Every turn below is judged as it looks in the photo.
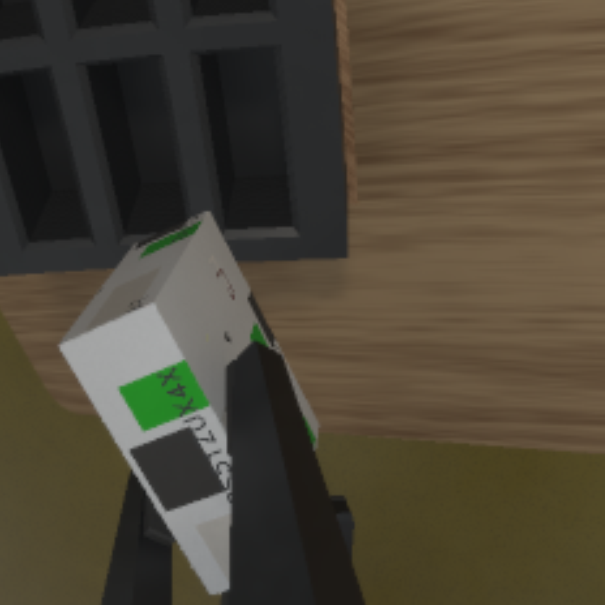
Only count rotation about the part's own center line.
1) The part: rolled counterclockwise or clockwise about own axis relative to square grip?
clockwise
